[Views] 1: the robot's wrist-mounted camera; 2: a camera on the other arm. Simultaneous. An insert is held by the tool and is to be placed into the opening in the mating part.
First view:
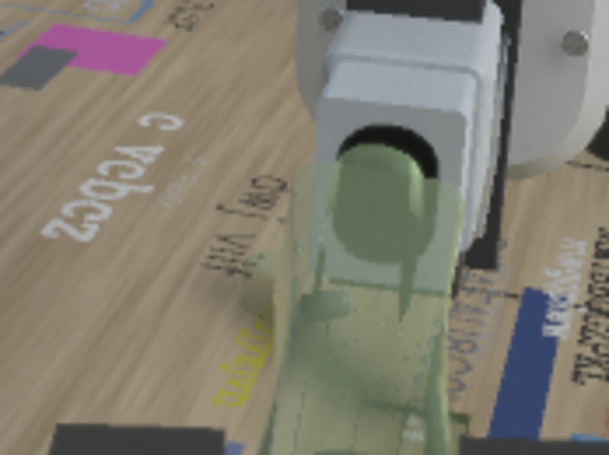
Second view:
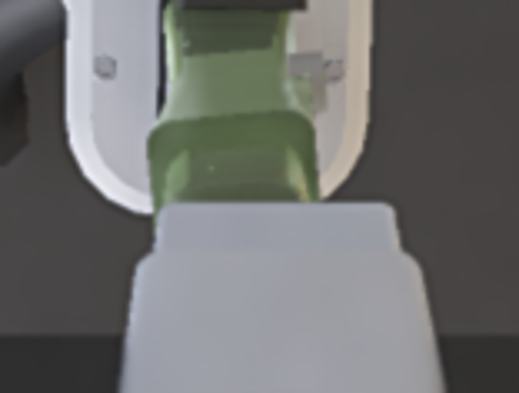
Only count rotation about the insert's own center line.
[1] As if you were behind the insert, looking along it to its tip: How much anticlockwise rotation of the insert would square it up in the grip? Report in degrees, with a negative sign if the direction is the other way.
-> +7
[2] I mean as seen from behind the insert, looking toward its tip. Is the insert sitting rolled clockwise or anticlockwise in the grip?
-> Clockwise
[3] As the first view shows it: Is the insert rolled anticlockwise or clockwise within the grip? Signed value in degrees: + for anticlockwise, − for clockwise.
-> -7
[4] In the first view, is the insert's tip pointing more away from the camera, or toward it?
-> Away
